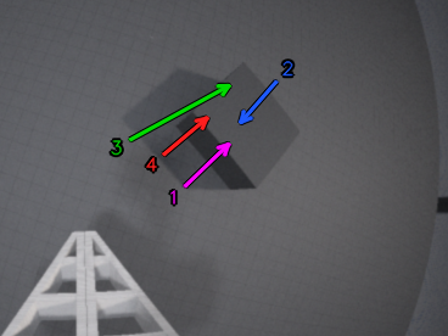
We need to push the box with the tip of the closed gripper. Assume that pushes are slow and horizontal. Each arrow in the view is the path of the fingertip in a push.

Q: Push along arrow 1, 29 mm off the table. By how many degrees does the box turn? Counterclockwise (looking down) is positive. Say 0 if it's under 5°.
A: 0
